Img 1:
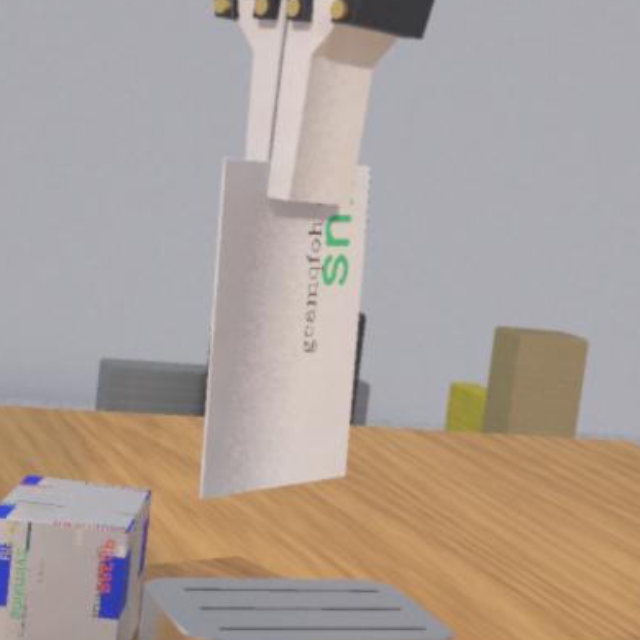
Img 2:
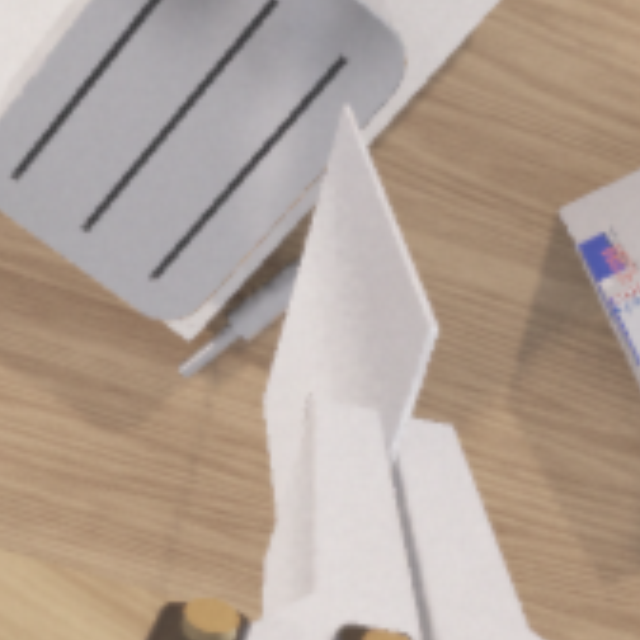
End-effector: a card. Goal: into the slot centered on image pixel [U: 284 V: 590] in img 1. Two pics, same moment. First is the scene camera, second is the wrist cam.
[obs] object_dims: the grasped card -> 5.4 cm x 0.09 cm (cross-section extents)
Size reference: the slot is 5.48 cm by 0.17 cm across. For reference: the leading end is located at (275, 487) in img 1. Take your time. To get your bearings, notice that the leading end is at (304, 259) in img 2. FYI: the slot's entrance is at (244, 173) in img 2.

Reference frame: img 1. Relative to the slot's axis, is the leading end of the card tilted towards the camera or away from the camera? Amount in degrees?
away, 1°
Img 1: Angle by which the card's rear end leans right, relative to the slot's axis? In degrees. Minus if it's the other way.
-2
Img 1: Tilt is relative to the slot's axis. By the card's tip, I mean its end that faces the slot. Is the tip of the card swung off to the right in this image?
Yes.
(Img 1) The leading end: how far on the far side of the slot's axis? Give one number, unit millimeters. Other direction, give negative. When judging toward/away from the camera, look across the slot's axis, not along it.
10.2
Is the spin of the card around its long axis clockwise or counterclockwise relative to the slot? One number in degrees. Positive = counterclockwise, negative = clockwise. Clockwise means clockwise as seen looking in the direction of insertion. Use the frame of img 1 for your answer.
26
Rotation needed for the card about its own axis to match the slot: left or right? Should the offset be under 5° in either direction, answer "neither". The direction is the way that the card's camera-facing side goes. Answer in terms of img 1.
left
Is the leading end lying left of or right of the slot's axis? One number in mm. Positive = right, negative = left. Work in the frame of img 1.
-5.5
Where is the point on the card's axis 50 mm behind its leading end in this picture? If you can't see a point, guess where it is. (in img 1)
(290, 301)
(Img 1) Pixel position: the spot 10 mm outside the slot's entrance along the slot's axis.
(288, 553)
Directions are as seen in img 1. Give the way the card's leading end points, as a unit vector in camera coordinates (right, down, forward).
[-0.08, 0.99, 0.14]
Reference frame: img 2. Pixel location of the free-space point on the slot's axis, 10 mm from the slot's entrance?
(244, 193)
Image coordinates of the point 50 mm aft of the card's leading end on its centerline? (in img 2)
(333, 396)
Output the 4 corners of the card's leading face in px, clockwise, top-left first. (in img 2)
(341, 112), (347, 113), (270, 393), (265, 392)
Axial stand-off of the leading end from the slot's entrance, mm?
25.0 mm
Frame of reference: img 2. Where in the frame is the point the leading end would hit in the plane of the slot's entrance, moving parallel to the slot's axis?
(297, 205)
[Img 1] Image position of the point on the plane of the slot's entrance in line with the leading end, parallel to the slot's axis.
(264, 577)
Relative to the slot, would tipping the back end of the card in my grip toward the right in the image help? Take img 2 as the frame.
No
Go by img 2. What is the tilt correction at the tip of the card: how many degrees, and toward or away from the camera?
2° toward the camera
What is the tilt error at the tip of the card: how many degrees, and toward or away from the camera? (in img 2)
2° away from the camera
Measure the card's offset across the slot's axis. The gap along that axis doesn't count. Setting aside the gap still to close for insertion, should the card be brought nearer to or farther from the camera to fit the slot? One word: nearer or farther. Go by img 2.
nearer
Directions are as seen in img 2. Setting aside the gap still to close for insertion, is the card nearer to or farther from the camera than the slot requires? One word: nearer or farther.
farther
